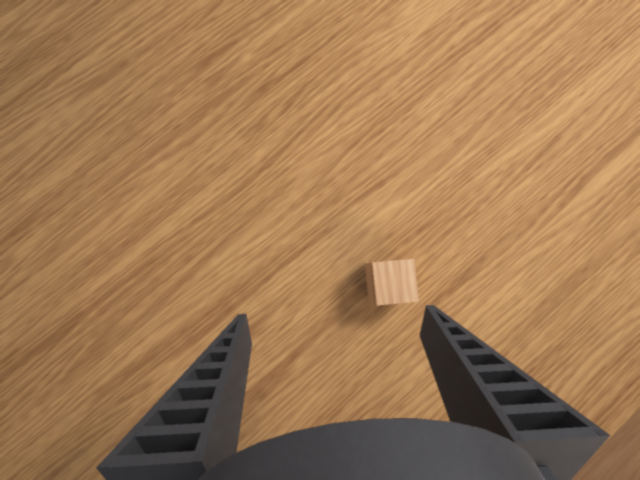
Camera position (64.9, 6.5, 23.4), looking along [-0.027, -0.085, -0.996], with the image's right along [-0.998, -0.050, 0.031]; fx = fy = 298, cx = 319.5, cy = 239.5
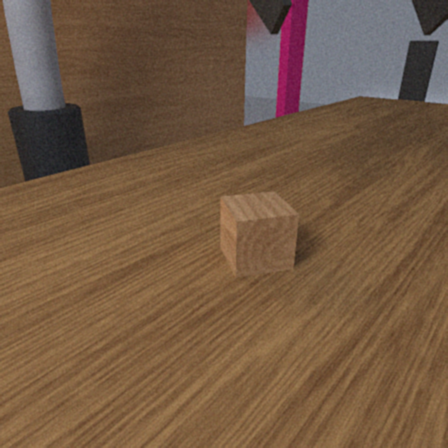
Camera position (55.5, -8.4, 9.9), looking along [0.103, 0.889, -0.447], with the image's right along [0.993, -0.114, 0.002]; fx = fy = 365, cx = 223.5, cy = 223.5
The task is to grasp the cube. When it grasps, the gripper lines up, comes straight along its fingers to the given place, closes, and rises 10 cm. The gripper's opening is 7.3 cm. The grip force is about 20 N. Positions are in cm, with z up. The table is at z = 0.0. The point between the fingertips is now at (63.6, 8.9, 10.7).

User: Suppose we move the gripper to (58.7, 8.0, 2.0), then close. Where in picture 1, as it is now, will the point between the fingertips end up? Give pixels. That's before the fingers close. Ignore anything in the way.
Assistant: (395, 290)

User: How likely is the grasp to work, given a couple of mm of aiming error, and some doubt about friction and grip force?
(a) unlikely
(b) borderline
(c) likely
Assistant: c

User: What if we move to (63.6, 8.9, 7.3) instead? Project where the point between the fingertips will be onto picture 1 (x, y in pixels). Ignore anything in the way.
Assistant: (331, 312)

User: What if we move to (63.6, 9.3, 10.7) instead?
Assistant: (336, 335)

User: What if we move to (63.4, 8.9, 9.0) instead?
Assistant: (337, 318)

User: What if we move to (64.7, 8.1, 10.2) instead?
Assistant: (312, 301)
